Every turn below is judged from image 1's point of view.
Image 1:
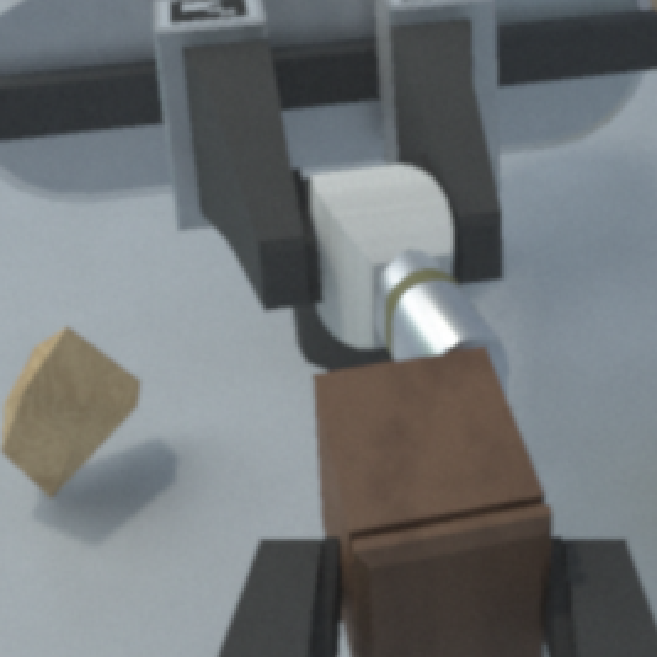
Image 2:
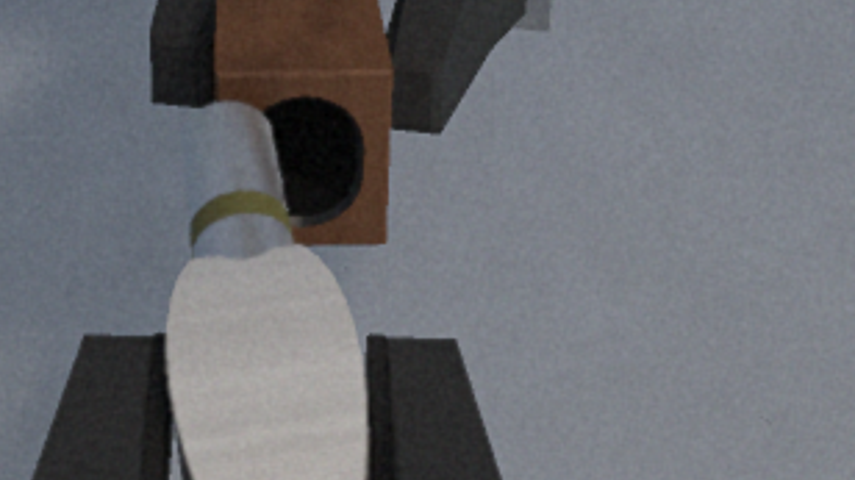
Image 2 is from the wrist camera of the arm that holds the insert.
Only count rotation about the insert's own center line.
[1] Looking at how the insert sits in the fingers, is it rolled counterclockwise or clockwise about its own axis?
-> Clockwise
